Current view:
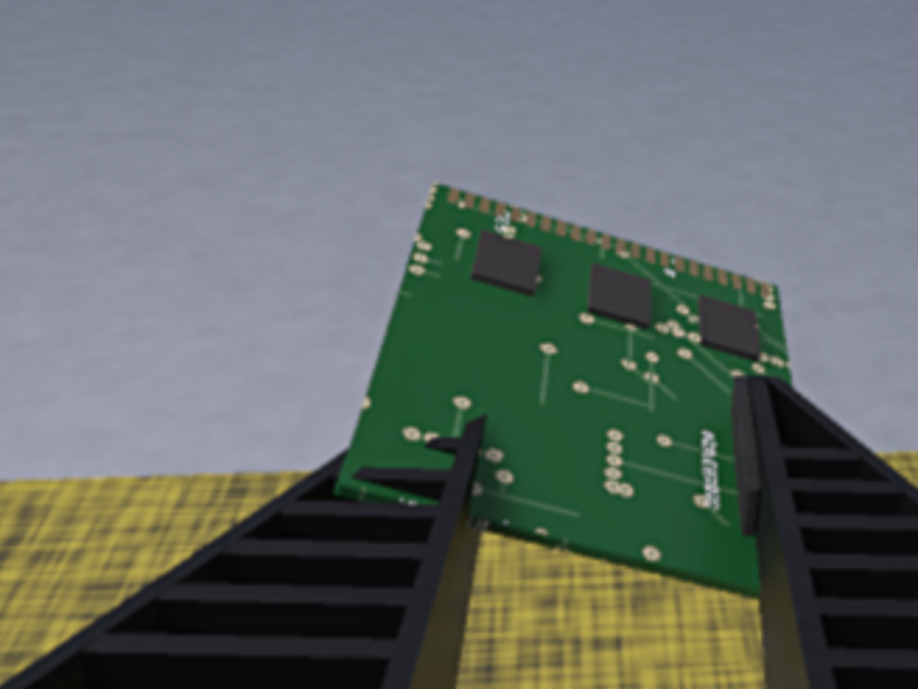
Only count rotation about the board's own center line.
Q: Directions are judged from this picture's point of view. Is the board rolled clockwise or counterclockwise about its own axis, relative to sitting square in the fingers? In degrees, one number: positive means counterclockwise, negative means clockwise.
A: -16.8
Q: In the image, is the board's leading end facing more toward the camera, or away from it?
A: away
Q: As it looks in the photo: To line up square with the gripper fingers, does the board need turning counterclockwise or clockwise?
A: counterclockwise
